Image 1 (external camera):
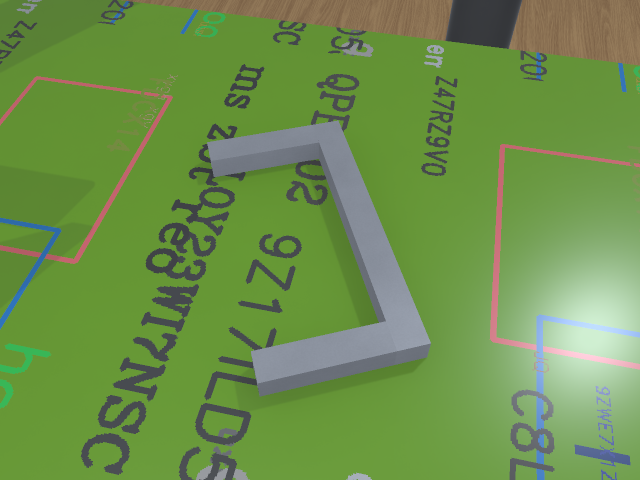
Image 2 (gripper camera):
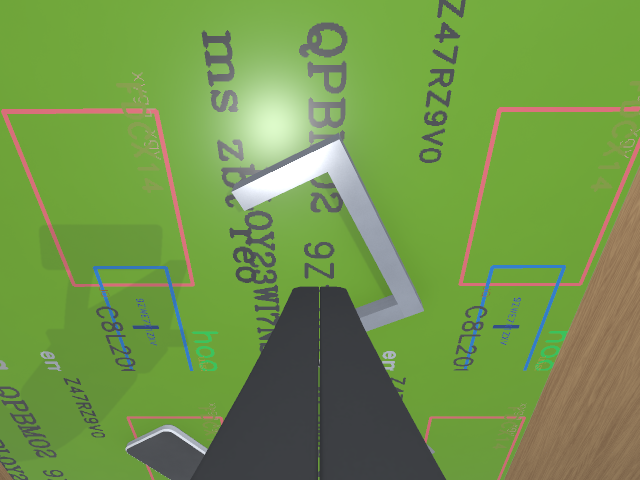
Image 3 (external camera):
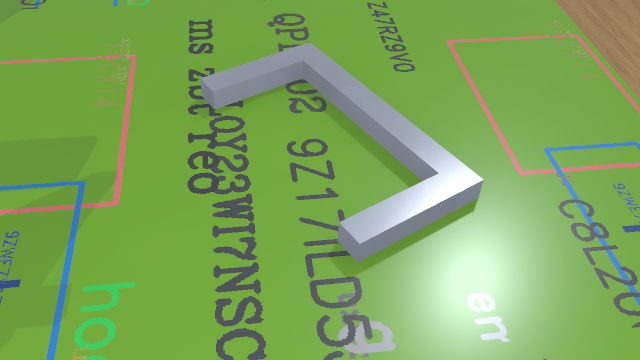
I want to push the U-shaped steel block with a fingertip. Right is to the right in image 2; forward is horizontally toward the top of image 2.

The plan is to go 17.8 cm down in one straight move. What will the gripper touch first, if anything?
Nothing
